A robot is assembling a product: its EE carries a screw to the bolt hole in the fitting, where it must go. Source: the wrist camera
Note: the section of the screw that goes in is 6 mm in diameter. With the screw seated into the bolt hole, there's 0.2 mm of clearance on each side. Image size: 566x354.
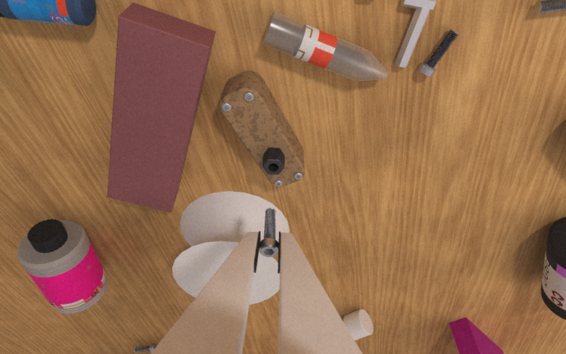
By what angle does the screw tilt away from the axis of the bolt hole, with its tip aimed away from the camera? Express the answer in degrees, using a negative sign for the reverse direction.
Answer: 0
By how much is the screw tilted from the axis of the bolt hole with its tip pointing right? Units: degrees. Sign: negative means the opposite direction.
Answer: 0
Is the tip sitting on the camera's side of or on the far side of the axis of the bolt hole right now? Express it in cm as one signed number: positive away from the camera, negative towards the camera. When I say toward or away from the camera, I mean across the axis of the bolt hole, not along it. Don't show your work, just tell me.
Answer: -0.08
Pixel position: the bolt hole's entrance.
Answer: [273, 167]
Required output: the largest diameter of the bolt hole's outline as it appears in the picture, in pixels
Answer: 10
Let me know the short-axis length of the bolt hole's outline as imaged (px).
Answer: 8
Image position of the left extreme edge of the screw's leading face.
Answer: [265, 211]
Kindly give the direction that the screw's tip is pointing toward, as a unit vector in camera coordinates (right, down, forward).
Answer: [0.01, -0.65, 0.76]
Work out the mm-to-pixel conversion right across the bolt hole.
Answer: 1.6
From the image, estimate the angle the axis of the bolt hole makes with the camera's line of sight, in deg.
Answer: 39
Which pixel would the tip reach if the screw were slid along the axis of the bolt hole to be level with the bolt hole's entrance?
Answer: [273, 166]
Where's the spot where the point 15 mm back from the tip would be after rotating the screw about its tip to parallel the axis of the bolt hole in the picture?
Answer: [269, 233]
